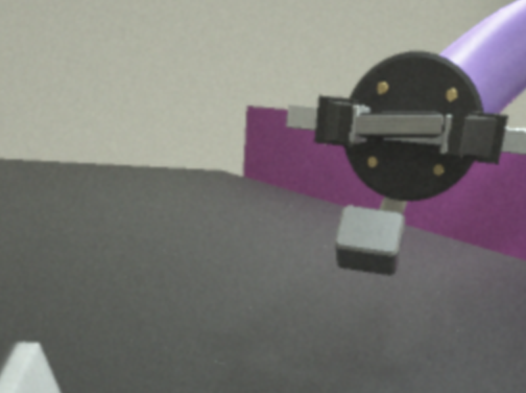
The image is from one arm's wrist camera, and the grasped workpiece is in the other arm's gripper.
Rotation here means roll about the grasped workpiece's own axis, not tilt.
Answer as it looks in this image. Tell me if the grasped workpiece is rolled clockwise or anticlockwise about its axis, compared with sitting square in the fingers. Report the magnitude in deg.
6 deg anticlockwise
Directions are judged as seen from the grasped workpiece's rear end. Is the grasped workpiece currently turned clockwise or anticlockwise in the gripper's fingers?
Clockwise
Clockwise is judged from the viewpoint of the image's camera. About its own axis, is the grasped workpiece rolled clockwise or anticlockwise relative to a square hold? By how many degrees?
6 deg anticlockwise
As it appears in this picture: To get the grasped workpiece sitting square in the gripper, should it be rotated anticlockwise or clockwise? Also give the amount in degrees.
6 deg clockwise
